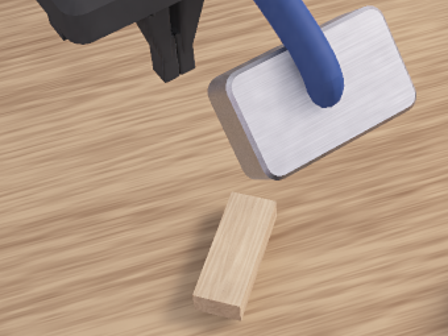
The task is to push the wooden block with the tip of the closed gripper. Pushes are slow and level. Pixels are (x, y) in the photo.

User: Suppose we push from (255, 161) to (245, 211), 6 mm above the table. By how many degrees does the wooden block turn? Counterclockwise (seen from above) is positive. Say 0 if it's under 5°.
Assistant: 0
